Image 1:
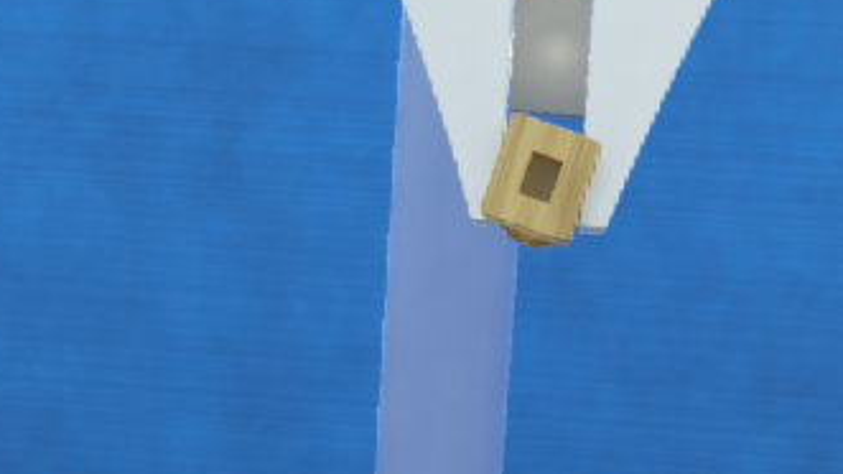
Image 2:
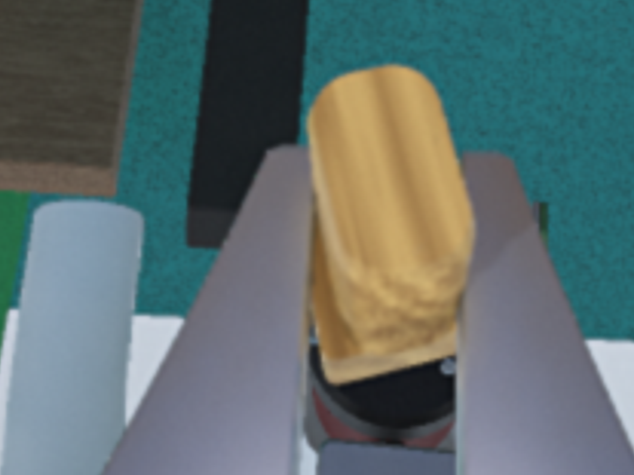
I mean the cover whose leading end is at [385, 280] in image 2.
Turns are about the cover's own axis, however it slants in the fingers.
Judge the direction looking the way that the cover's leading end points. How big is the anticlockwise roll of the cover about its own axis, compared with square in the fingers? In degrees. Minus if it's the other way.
15
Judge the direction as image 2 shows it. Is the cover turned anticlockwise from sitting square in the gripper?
yes
